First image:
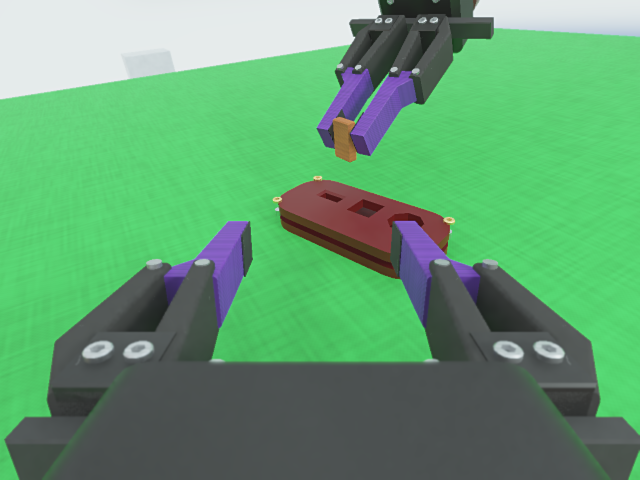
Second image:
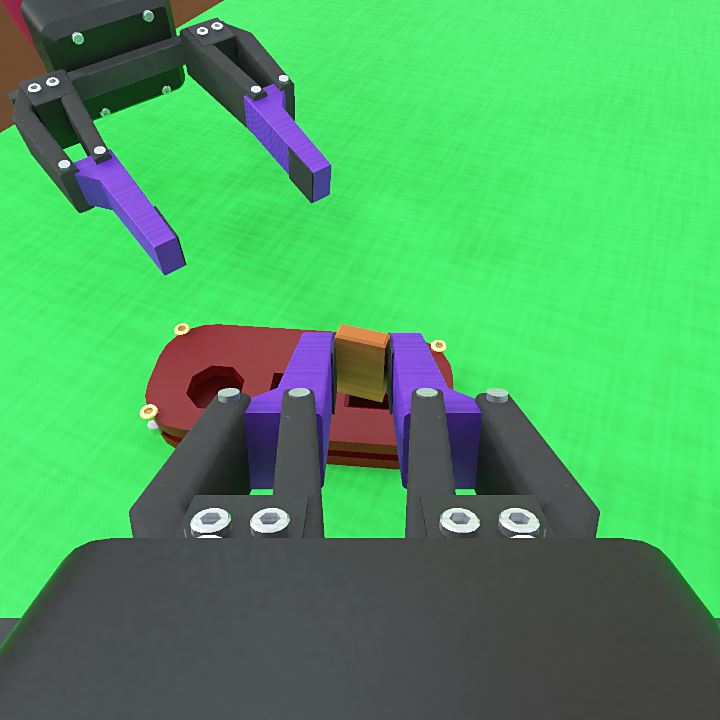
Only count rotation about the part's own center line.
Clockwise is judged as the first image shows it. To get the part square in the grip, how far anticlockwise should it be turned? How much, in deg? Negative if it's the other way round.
+16.5
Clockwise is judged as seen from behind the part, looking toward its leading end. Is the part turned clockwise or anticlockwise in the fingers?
Clockwise
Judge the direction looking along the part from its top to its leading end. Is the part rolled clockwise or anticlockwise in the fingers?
Clockwise
